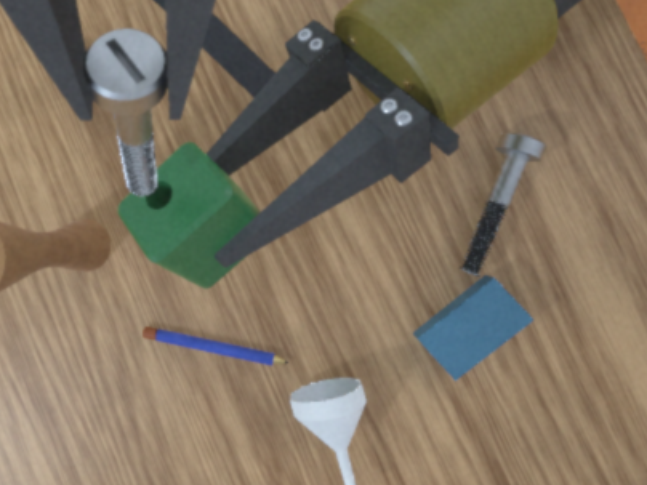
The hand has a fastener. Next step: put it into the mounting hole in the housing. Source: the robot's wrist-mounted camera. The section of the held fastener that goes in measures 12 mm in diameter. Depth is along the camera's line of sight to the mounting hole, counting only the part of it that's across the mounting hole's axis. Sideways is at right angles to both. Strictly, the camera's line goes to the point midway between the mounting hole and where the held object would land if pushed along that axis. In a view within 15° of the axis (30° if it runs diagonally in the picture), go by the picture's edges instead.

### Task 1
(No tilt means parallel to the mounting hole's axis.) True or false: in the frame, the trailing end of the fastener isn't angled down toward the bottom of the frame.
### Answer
True
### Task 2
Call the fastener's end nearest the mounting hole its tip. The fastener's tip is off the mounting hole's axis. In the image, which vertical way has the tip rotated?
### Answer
Down
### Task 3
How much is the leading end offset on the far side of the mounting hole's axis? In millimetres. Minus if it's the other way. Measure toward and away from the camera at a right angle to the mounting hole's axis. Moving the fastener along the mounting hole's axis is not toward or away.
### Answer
0
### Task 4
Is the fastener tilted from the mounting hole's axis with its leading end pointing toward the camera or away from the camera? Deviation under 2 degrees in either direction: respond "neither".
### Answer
Away
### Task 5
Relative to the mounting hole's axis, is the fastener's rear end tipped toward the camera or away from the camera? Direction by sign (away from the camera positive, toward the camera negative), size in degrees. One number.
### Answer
-21
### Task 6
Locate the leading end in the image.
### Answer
(142, 182)
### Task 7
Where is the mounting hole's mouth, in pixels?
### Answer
(158, 195)
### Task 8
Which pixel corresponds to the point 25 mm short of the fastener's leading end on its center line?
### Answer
(137, 152)
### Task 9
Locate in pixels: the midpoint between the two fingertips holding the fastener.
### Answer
(131, 106)
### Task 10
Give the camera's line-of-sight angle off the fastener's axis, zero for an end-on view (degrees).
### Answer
25
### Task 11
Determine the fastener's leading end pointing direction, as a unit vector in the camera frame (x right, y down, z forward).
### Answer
[-0.01, 0.35, 0.94]
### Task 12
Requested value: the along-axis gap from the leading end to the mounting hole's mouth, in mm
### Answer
14
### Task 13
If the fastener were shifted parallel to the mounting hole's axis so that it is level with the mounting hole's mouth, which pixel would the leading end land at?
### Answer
(158, 195)
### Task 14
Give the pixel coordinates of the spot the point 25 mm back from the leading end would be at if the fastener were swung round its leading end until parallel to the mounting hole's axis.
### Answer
(105, 156)
